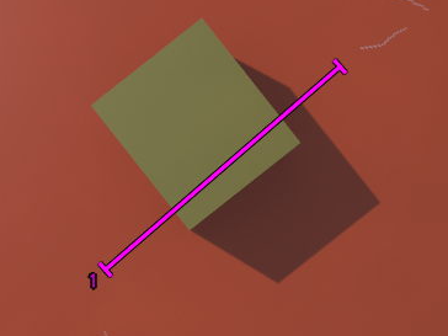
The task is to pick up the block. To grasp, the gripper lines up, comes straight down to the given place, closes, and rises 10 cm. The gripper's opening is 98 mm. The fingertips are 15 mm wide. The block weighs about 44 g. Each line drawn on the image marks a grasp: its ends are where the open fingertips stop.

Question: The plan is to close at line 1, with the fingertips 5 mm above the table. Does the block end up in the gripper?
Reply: Yes
